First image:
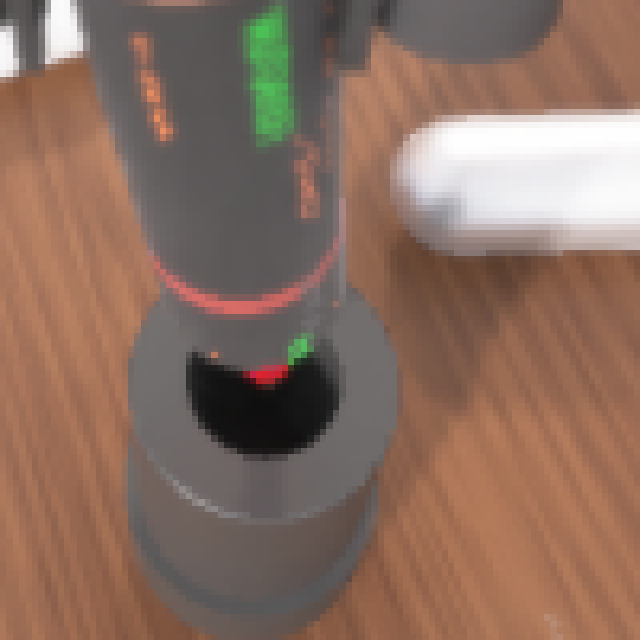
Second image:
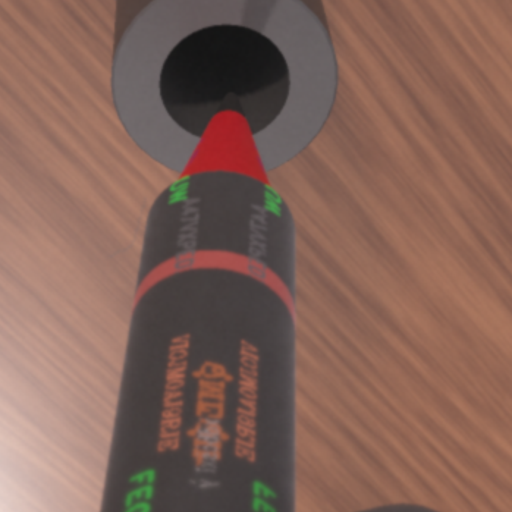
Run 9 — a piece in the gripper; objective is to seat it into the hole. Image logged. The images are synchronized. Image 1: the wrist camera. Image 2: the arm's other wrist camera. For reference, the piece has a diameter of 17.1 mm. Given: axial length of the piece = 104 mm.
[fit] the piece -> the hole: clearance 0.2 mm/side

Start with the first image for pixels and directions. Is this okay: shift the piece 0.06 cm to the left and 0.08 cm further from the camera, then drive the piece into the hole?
Not yet. Swing the piece's back end 5.2° to the right, pivoting on its leading end. Then make that move, and guide it straight in.
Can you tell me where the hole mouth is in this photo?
(264, 378)
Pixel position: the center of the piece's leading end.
(269, 379)
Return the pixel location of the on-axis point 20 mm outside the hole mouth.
(272, 315)
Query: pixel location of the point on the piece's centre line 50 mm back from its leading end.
(239, 193)
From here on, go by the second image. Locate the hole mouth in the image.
(224, 84)
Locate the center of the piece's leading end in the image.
(231, 98)
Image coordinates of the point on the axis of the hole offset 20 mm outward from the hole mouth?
(231, 159)
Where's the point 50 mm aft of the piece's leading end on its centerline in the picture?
(211, 344)
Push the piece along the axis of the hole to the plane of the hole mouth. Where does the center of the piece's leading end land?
(230, 89)
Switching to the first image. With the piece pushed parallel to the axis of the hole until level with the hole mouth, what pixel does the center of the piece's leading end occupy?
(268, 386)
